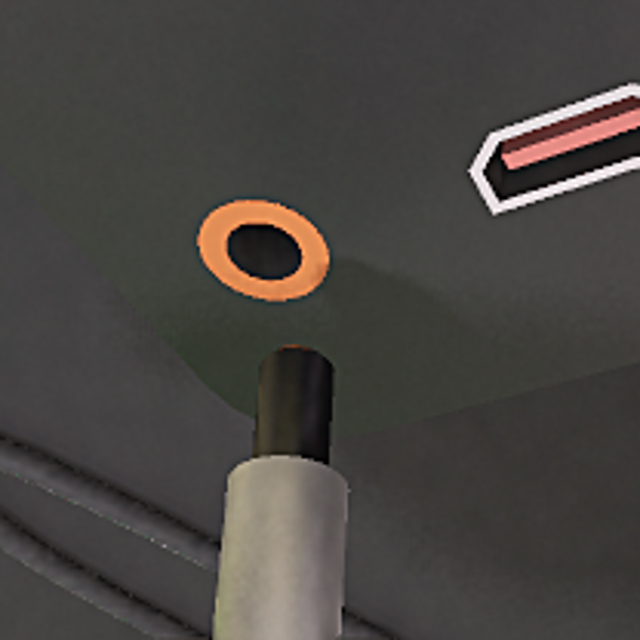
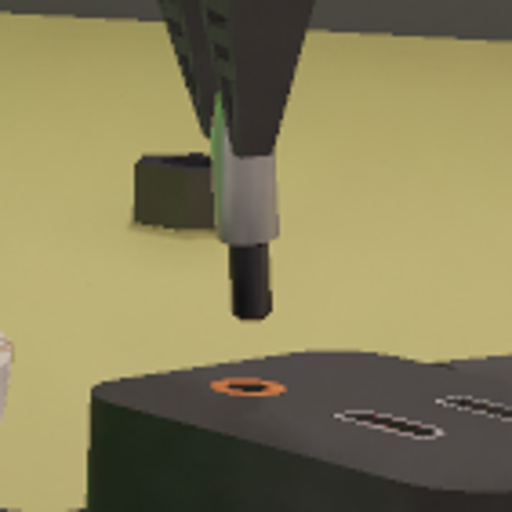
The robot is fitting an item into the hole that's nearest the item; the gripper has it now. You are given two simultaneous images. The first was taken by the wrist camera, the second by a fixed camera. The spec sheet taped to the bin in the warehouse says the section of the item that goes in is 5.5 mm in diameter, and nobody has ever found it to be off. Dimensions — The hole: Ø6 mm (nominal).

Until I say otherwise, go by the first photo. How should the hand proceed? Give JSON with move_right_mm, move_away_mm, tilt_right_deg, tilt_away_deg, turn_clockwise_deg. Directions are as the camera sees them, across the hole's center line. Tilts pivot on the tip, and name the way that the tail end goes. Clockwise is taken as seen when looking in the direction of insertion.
{"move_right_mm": -4.1, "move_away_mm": -0.1, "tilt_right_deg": -5, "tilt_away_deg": -6, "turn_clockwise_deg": 0}

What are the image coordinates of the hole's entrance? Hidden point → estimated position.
[264, 251]

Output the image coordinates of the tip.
[298, 360]

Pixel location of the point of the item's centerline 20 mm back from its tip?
[279, 600]

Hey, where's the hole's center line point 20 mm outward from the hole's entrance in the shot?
[221, 450]

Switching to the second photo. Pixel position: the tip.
[252, 317]

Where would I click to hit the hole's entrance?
[248, 387]

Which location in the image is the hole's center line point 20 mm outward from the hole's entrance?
[253, 238]

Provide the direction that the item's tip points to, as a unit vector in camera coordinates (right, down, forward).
[0.06, 1.00, 0.06]

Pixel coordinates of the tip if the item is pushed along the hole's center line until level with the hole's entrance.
[249, 394]

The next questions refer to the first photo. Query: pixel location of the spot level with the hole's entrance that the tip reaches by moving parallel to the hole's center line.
[315, 265]
